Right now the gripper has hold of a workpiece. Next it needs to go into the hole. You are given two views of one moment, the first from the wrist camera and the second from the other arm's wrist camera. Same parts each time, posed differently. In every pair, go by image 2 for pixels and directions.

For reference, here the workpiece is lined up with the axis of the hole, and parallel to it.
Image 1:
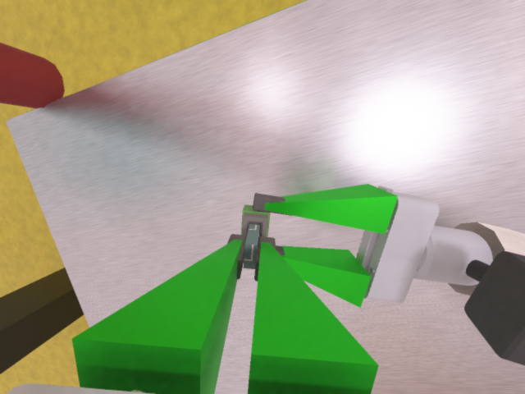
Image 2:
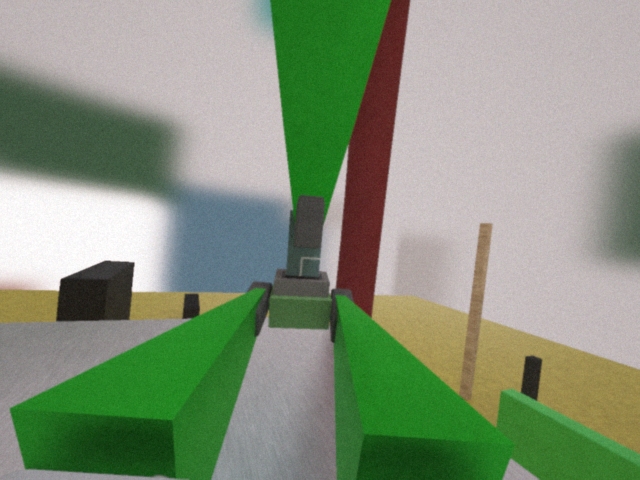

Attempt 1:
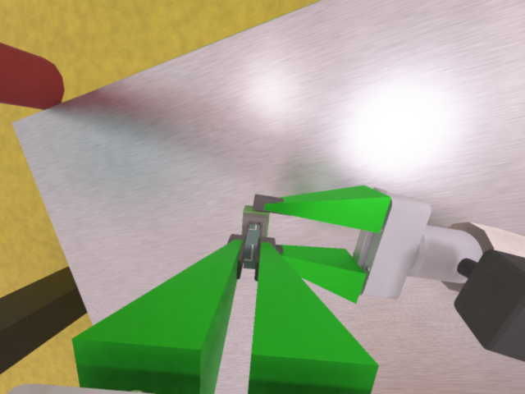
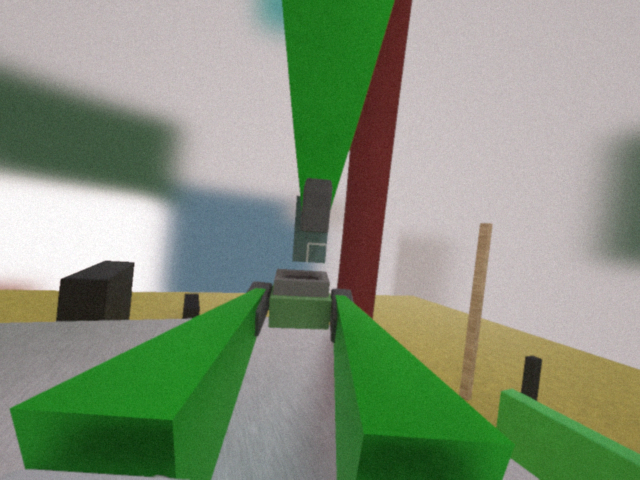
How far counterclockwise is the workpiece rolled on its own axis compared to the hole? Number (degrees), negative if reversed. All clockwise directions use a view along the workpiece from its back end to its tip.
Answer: 0
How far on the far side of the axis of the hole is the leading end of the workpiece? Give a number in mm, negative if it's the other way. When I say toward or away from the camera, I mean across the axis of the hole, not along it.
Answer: -0.3
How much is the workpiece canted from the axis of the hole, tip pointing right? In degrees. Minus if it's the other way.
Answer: 0
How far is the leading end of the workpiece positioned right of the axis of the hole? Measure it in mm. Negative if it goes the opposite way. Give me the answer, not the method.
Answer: 2.5
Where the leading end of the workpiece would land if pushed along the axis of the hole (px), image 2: (307, 275)
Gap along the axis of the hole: 8.0 mm
